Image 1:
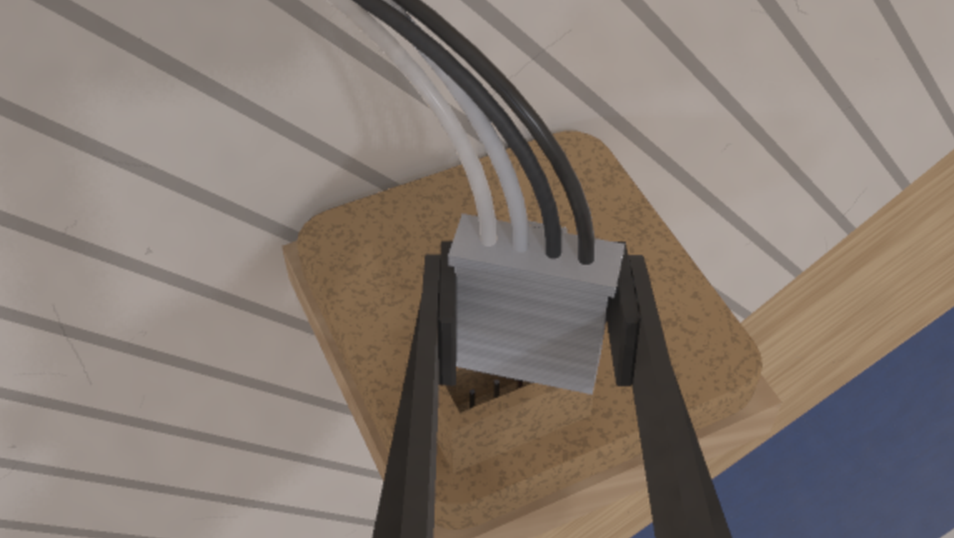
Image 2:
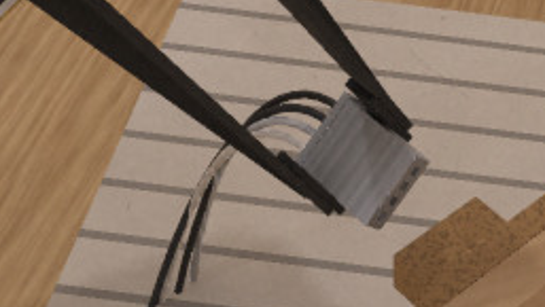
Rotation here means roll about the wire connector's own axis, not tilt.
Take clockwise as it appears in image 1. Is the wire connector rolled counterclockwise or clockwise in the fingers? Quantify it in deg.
Clockwise, 14°
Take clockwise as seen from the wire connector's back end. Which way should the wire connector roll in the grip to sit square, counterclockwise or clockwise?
Counterclockwise
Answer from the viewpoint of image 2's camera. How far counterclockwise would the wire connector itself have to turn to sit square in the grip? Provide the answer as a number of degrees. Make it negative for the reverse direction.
-14
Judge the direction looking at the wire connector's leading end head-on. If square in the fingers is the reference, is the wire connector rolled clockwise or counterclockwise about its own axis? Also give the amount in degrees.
Counterclockwise, 14°
